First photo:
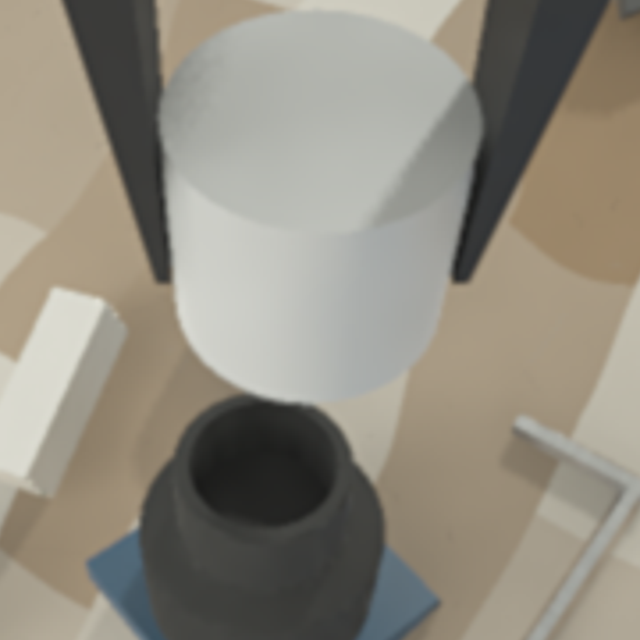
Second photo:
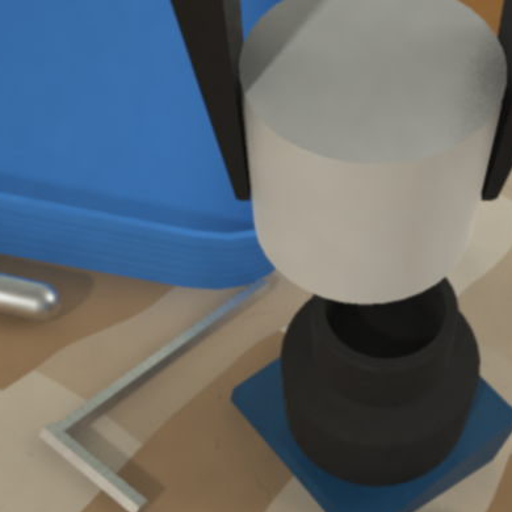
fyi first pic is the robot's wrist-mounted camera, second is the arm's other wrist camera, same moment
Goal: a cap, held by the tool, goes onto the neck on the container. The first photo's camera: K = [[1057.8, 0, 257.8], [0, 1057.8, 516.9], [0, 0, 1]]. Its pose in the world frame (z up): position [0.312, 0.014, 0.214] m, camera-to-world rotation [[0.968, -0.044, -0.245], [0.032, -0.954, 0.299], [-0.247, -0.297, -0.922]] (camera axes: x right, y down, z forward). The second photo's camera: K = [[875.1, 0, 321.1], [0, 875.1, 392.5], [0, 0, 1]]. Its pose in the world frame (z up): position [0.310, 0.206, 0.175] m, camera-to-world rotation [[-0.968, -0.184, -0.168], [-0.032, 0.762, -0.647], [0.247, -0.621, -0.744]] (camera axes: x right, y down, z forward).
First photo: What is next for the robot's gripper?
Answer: Shift the cap 5.6 mm left and 5.2 mm closer to the camera. Then guide it straight on.
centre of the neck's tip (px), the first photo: (263, 463)
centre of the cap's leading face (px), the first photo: (308, 296)
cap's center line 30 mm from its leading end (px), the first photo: (319, 123)
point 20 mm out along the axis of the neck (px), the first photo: (265, 390)
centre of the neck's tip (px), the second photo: (385, 306)
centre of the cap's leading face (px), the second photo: (363, 214)
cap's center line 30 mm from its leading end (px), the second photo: (372, 72)
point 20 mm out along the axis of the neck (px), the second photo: (391, 247)
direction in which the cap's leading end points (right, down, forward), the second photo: [0.00, 0.48, 0.88]
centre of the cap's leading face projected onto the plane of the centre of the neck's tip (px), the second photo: (357, 326)
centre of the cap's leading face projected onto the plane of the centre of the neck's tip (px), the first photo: (298, 438)
